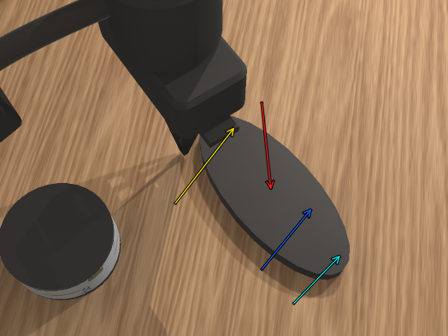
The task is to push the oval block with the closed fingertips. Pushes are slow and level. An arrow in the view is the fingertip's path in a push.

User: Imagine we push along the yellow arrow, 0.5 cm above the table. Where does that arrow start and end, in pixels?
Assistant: From [175, 203] to [233, 128]

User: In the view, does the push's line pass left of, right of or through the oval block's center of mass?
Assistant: Left of it

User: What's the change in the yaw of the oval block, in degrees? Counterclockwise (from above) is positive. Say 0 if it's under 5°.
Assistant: -24
